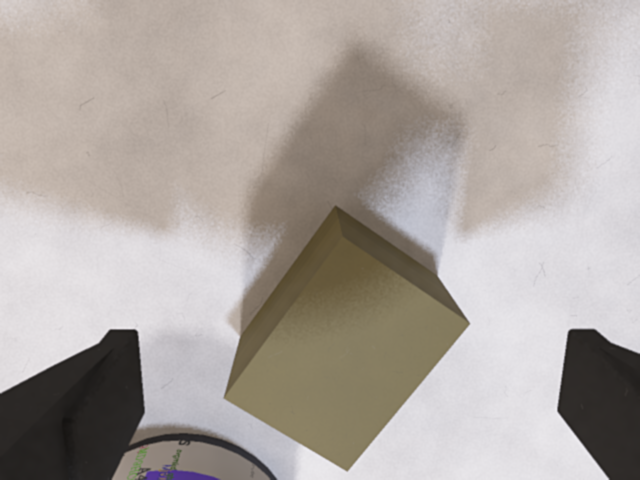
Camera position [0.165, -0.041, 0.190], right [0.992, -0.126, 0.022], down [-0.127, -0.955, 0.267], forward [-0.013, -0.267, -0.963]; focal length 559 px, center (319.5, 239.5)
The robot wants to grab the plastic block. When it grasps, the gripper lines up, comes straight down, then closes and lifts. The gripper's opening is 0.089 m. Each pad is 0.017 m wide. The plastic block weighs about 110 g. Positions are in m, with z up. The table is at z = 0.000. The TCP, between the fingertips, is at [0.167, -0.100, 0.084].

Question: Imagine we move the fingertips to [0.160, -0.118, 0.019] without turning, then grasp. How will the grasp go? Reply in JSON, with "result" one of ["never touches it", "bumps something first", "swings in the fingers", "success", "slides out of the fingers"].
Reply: {"result": "success"}

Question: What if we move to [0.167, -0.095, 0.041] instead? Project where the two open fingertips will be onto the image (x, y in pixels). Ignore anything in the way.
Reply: [182, 282] and [495, 282]

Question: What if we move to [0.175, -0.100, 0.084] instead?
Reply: [180, 367] and [598, 366]
